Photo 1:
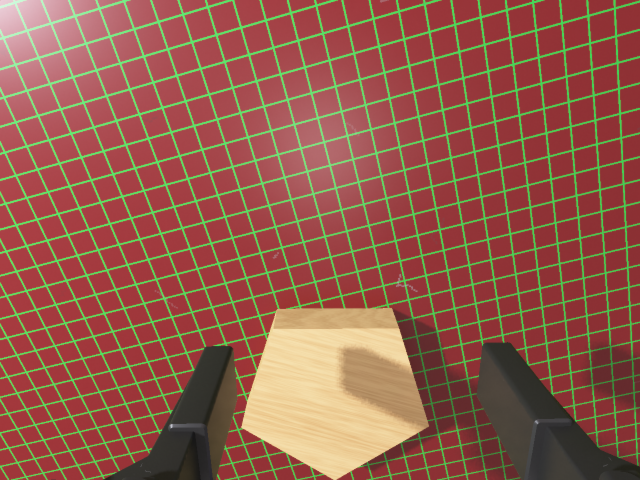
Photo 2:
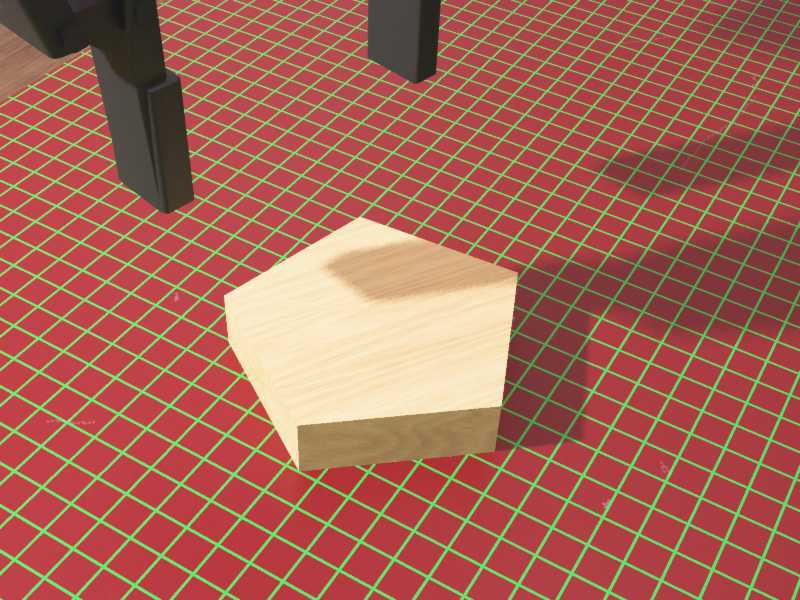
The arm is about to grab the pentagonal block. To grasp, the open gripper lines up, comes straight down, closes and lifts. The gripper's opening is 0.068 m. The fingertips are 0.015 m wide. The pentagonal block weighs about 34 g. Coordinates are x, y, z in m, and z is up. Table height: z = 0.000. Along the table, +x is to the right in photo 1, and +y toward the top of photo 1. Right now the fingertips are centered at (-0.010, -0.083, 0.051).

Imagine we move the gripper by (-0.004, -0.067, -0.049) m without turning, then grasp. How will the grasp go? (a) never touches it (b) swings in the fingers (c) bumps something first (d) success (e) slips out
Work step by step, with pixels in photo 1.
Open fingertips: (255, 439) and (412, 437)
Their height above the table: 0.002 m
Way in: clear.
The fingers overlap it by 0.014 m from their tips.
They meet a corner or a slope.
That's too steep for friction to hold.
Answer: e

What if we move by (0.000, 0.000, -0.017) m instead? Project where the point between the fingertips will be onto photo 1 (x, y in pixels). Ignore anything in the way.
(352, 340)

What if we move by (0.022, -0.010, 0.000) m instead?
(432, 402)

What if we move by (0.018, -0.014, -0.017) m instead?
(407, 378)

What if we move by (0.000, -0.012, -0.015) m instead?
(352, 374)

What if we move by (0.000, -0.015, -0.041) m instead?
(347, 340)

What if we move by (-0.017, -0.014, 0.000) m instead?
(298, 413)
